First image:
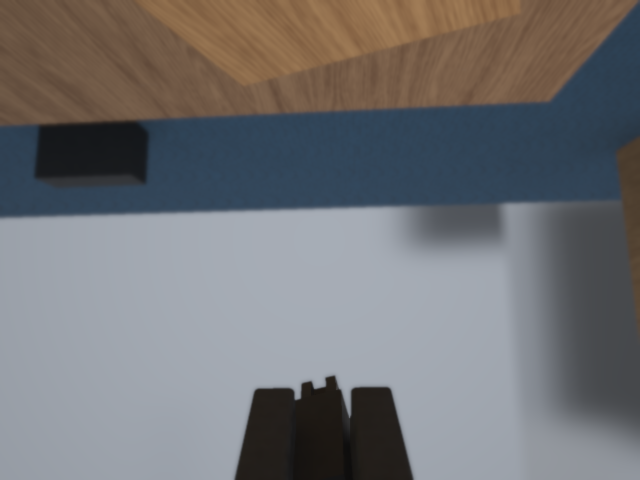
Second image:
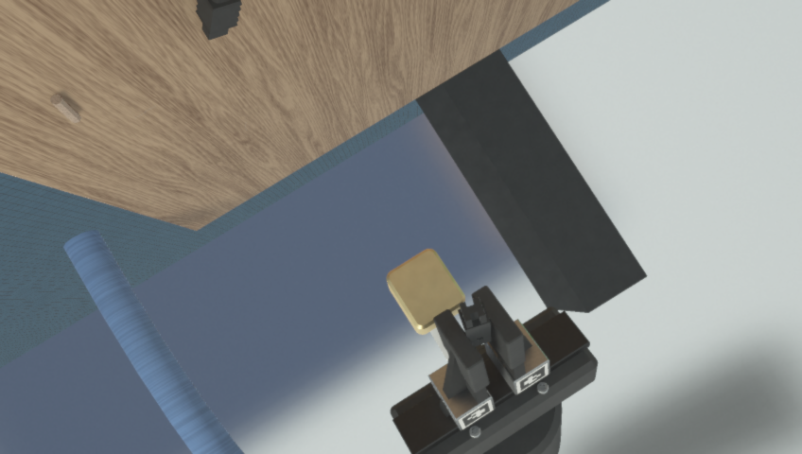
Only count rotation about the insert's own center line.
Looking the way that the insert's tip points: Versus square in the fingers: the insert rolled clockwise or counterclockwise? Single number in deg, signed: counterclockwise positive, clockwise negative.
+14

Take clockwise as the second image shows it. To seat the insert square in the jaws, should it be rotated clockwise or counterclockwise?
counterclockwise

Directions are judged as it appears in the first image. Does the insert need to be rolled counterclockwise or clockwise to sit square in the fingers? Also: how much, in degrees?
clockwise, 14 degrees
